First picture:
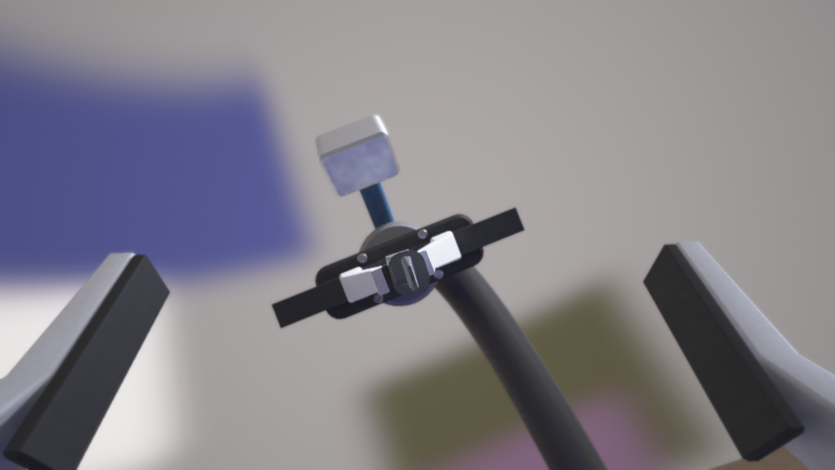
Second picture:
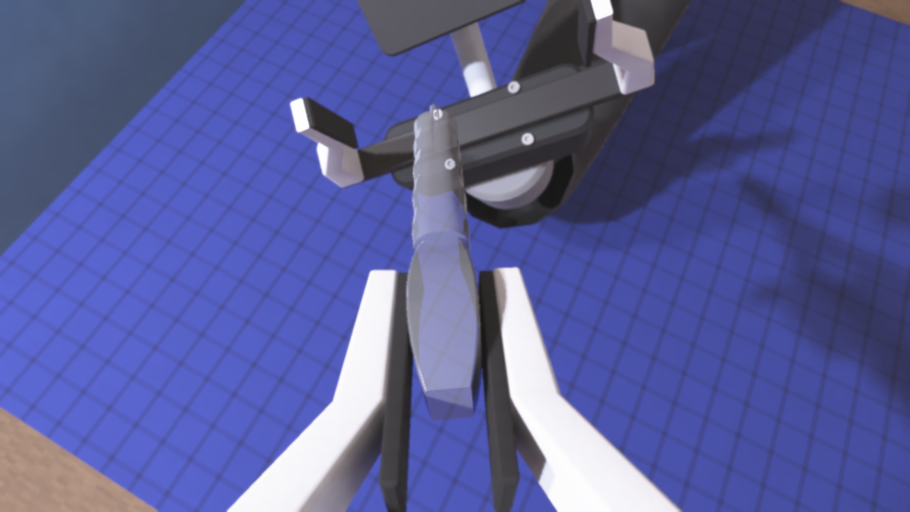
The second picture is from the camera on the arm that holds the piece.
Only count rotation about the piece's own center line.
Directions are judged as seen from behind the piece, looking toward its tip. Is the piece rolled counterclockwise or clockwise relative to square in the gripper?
counterclockwise

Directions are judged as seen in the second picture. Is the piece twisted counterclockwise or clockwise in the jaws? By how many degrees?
4° counterclockwise
